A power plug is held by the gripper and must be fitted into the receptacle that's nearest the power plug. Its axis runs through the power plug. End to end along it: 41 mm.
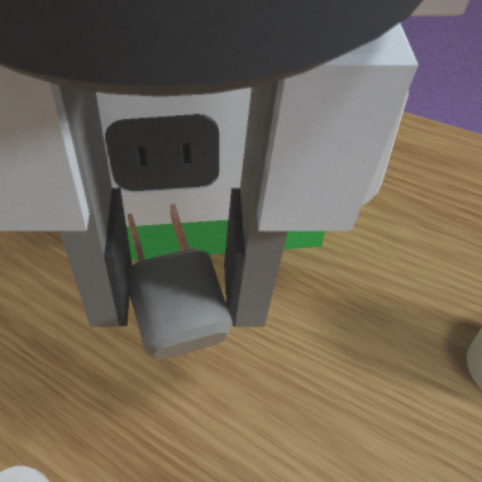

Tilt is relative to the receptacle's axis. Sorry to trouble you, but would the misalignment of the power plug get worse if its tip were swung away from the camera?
No

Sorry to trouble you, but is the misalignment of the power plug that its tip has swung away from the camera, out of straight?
No

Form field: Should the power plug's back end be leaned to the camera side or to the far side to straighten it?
The back end should be leaned 17.8° to the camera side.

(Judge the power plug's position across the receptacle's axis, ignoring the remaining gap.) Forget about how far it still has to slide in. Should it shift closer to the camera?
Yes

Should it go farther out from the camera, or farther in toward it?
Farther in toward the camera, 13.3 mm.

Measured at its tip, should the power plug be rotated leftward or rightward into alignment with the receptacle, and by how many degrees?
Rightward, 14.6°

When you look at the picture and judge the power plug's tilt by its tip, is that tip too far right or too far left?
The tip is too far left.

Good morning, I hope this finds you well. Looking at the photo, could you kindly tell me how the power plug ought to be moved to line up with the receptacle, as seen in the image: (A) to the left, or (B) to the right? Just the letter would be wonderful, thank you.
B
